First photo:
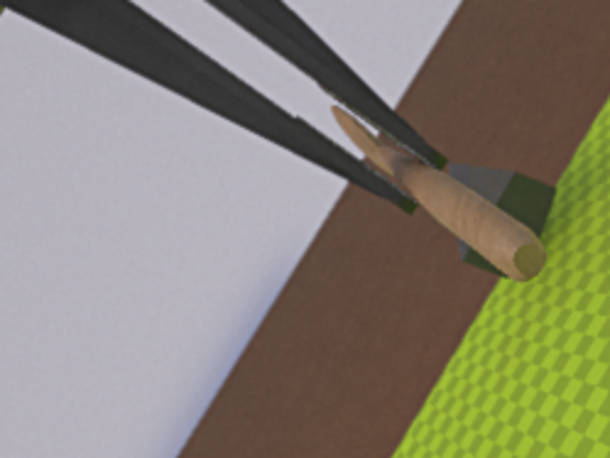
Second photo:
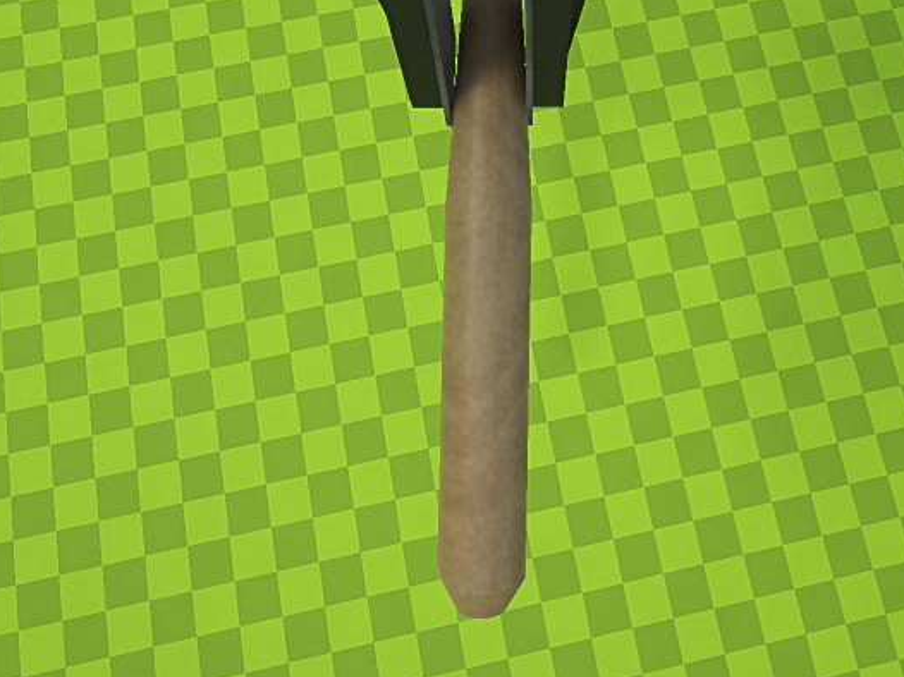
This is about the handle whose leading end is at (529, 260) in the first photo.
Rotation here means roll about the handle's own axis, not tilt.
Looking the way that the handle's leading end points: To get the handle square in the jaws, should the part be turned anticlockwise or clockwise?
Clockwise
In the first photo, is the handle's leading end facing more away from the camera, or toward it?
Toward
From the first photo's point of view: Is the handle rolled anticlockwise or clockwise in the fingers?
Clockwise
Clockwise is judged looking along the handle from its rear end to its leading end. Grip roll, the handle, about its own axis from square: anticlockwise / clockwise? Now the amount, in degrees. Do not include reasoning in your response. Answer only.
Anticlockwise, 12 degrees
